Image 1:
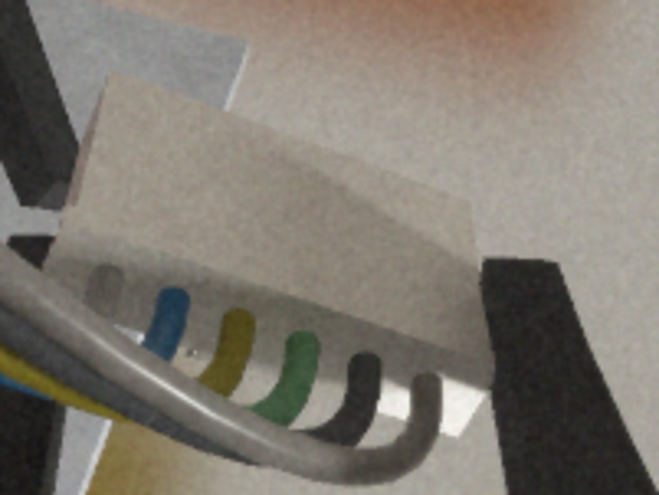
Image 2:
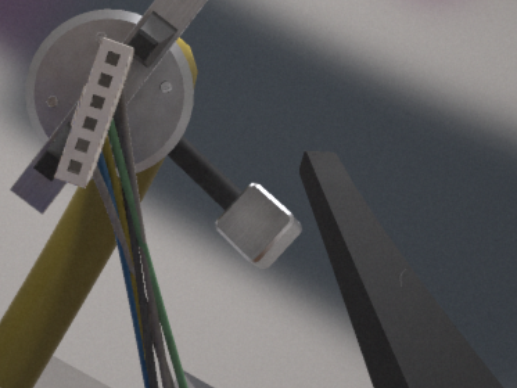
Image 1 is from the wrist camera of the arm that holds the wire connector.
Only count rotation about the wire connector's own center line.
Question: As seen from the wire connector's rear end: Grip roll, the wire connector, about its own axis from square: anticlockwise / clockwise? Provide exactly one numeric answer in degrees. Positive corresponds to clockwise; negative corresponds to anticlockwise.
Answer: 18

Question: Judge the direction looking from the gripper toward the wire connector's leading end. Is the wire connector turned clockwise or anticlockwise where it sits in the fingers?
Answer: clockwise

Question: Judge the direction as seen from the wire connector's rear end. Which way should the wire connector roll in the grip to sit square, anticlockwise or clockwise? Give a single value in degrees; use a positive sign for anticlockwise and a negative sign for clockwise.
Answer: 18

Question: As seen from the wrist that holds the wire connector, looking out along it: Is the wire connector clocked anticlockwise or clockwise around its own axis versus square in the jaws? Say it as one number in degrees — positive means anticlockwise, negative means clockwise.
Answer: -18
